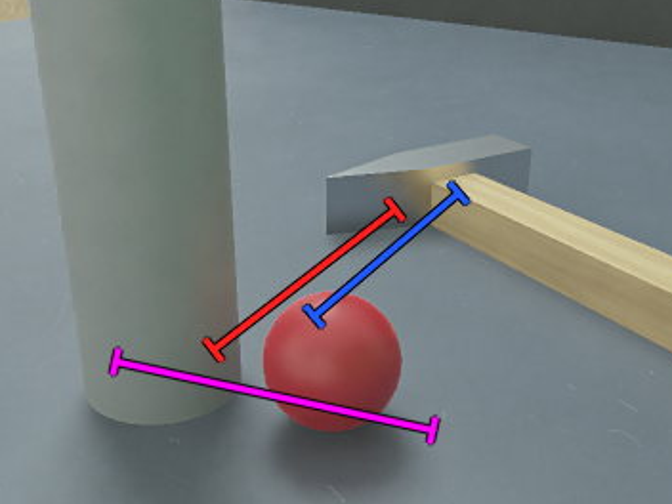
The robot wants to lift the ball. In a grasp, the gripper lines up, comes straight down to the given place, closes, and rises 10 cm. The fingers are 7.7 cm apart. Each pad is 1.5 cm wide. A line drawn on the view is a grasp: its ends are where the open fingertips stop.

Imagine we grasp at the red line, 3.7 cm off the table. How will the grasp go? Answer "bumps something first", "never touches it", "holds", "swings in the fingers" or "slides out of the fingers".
never touches it
